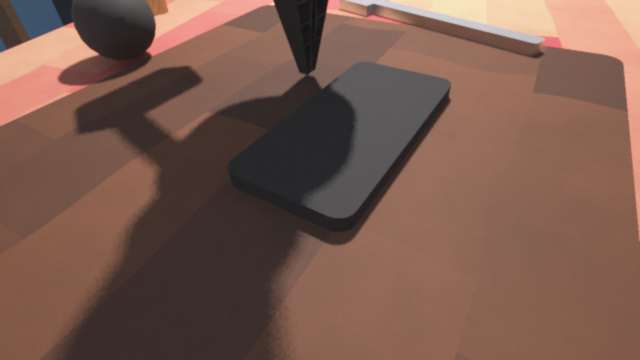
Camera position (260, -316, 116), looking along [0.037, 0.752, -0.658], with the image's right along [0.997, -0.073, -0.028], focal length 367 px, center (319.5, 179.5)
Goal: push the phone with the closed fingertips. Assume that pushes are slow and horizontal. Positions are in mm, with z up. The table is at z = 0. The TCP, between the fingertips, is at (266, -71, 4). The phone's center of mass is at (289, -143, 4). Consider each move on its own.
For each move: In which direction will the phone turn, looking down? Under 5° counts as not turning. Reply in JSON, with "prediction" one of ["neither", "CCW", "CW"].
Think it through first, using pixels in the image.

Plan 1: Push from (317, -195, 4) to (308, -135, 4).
Center of mass: (354, 124)
Path: (434, 182) to (386, 114)
Looking along the push, its line passes 21 mm right of the center of mass.
Pushing on the right turns it counterclockwise.
Answer: {"prediction": "CCW"}

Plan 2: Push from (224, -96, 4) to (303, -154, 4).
Center of mass: (354, 124)
Path: (245, 91) to (384, 133)
The line of the push goes through the center of mass.
That leaves almost no lever to turn it.
Answer: {"prediction": "neither"}
